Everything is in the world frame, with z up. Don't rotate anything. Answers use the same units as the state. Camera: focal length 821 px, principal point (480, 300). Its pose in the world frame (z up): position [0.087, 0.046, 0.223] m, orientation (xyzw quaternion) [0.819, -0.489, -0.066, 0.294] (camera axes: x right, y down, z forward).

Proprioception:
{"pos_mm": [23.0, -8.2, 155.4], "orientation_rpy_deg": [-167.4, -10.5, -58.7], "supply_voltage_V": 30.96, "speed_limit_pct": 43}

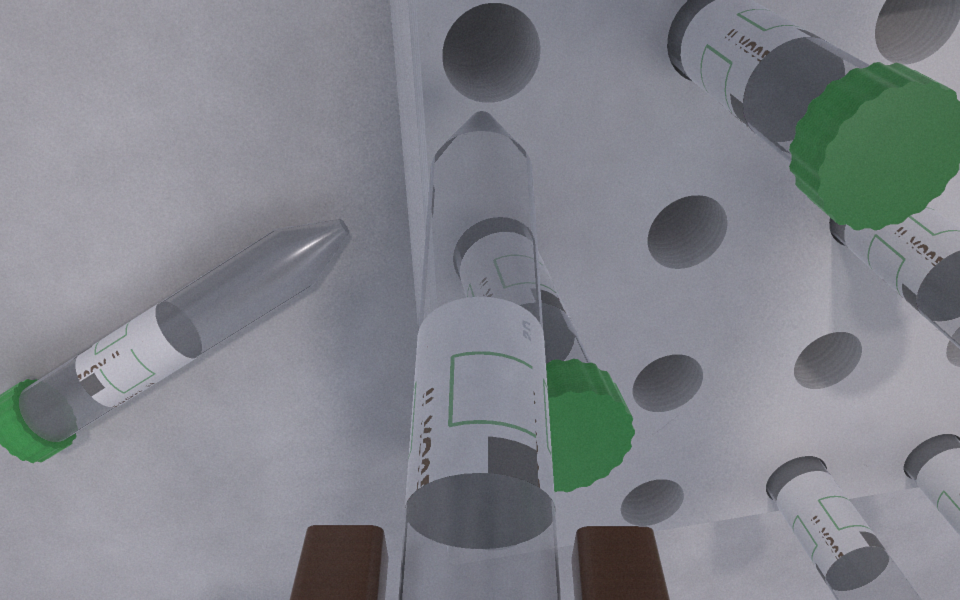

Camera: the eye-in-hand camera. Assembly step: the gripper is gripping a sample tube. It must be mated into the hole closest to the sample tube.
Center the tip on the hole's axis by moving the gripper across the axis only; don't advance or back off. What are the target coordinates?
[33.9, -6.3, 155.4]
